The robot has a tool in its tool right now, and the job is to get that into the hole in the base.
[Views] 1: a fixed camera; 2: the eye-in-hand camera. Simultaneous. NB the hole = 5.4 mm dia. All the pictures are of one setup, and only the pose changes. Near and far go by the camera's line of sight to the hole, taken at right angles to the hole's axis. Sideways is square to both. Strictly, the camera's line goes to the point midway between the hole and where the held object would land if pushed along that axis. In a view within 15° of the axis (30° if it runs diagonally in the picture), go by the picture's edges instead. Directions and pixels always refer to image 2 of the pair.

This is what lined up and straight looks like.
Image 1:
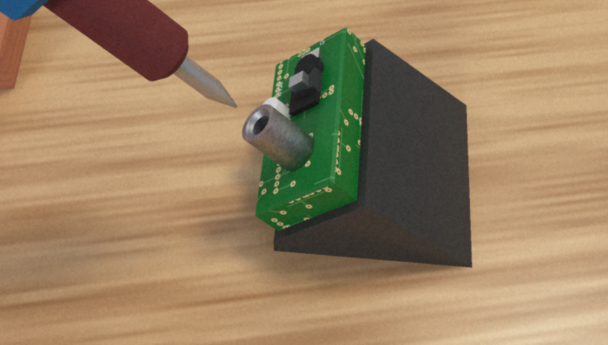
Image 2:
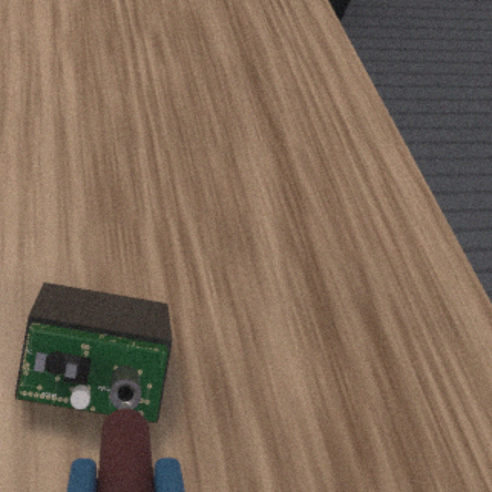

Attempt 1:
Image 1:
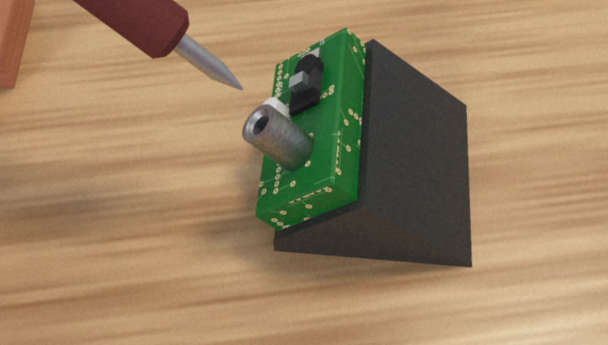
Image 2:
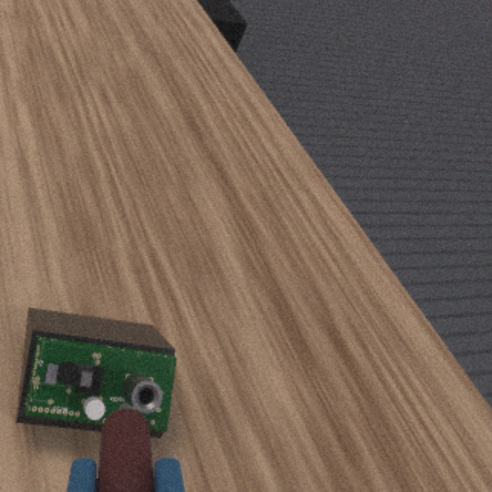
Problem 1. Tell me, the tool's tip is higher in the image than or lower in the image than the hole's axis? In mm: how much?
lower, 1 mm
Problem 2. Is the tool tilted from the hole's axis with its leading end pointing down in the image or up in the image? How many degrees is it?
up, 8.8°

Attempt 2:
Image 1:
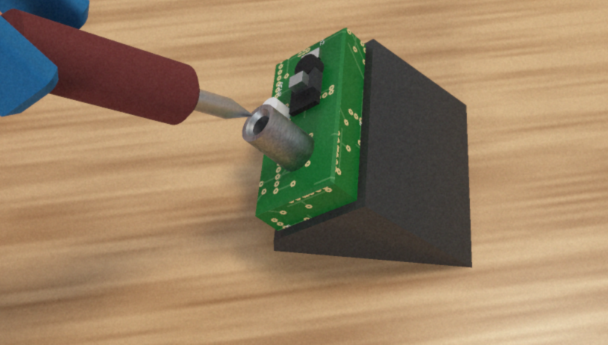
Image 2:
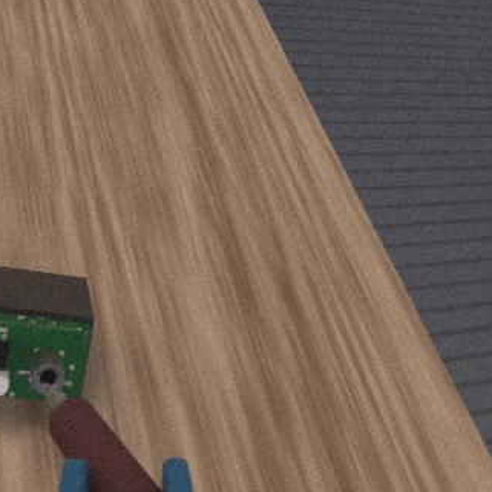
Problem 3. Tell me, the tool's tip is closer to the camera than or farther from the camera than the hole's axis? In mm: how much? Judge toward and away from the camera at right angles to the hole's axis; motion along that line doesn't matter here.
0 mm
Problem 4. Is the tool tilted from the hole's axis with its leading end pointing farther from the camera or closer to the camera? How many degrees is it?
closer, 8.6°

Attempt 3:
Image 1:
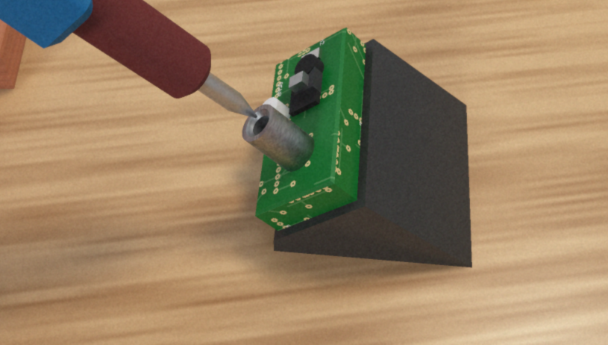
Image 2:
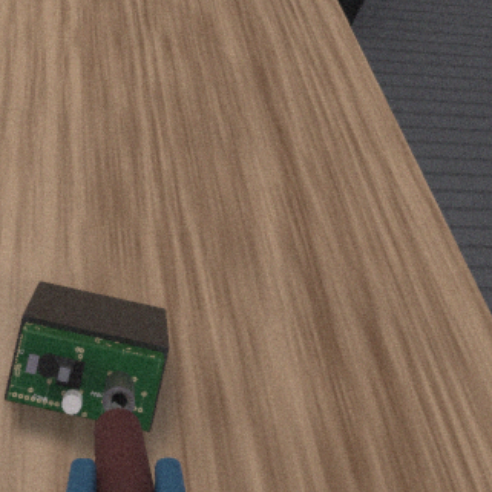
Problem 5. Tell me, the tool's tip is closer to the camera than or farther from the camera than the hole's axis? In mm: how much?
0 mm
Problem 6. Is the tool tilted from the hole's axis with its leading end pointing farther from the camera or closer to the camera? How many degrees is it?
closer, 0.2°

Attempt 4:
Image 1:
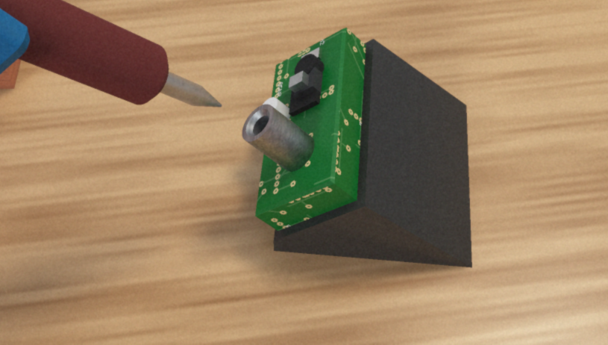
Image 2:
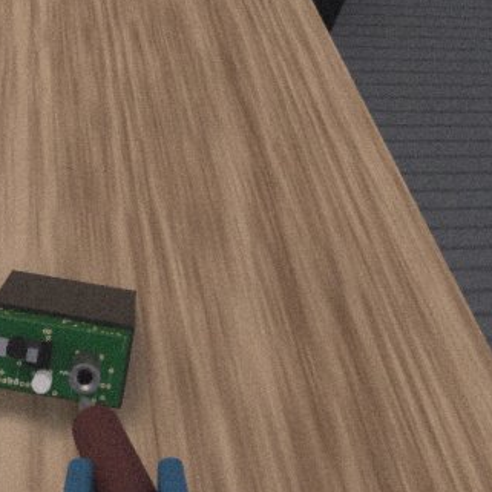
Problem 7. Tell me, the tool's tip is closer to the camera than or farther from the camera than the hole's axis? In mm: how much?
farther, 2 mm
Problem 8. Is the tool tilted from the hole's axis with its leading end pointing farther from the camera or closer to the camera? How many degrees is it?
closer, 0.4°

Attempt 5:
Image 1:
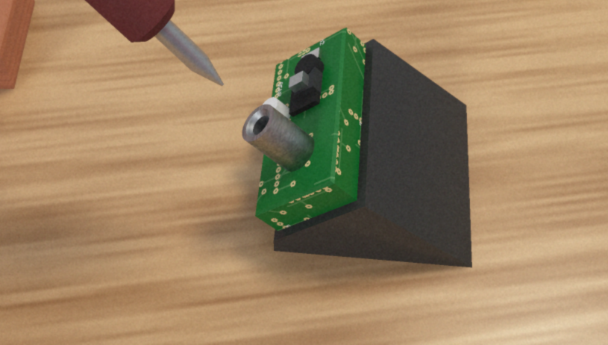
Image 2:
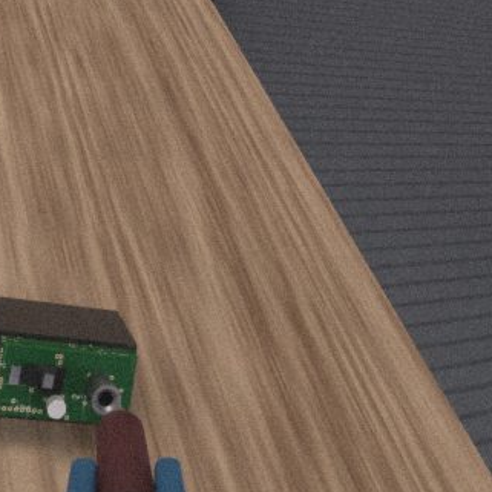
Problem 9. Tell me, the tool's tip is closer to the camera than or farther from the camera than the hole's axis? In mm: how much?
closer, 2 mm
